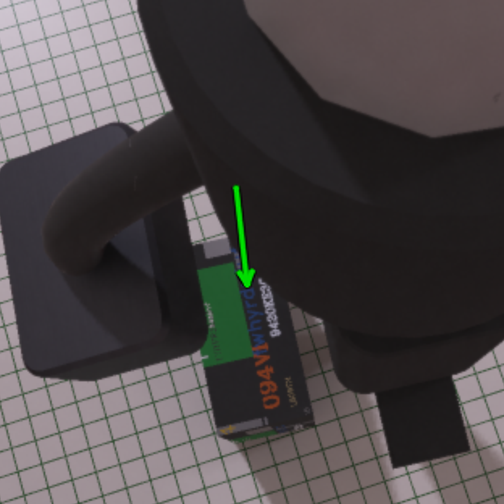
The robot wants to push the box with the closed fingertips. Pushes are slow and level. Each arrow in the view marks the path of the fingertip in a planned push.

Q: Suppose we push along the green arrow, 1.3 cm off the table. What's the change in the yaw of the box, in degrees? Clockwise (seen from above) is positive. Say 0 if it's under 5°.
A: 0
